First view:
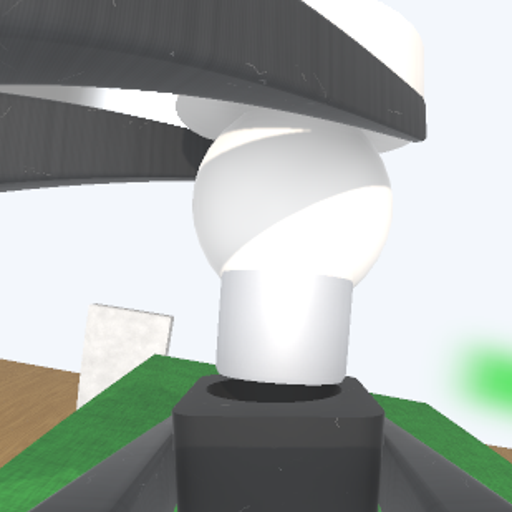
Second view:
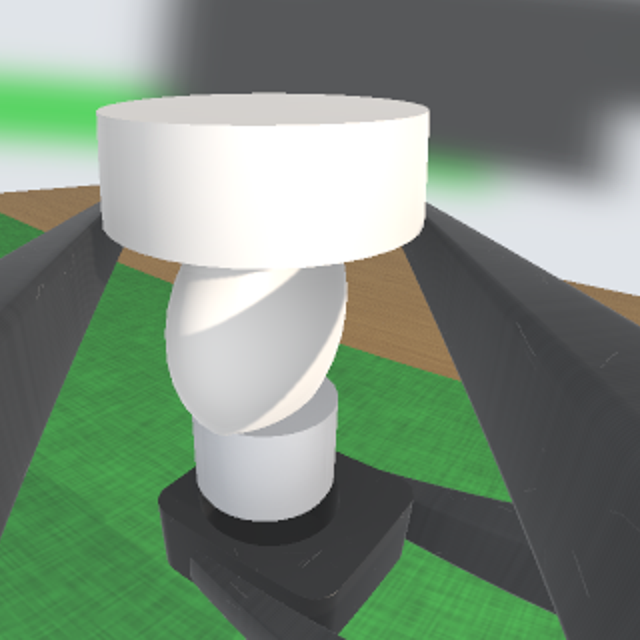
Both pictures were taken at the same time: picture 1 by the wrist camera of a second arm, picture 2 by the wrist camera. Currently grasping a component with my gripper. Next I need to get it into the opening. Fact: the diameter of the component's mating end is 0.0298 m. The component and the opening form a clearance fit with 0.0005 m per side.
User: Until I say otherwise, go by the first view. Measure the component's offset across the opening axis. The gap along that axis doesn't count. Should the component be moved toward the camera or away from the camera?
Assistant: toward the camera
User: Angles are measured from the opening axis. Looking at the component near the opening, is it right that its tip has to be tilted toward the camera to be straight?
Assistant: No
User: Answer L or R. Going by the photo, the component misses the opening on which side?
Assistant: R
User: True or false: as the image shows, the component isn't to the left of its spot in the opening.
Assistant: True
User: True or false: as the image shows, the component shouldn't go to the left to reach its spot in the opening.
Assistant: False
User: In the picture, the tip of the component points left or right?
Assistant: left
